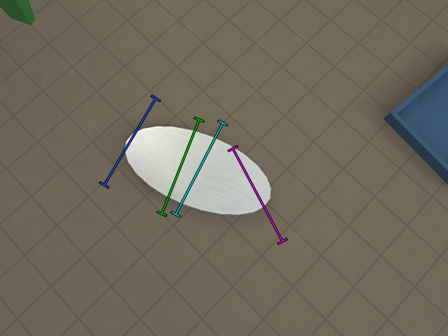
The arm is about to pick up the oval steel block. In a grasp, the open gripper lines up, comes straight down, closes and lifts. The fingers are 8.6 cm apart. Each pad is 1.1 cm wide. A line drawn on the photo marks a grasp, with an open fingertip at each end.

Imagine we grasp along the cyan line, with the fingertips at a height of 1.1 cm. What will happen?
It's held firmly, and lifts cleanly.
